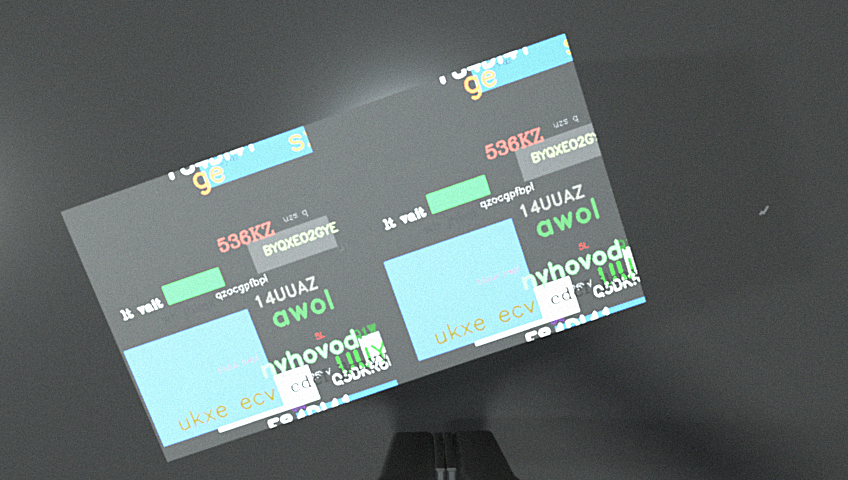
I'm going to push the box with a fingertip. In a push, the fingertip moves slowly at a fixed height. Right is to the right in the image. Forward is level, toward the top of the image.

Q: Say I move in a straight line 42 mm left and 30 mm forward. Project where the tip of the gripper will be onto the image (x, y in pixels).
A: [253, 324]

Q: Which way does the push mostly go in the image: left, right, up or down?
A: left

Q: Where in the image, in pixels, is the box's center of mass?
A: [364, 247]

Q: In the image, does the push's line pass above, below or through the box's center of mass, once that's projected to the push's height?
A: Below it

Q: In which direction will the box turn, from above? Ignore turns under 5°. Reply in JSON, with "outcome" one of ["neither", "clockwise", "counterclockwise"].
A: {"outcome": "clockwise"}
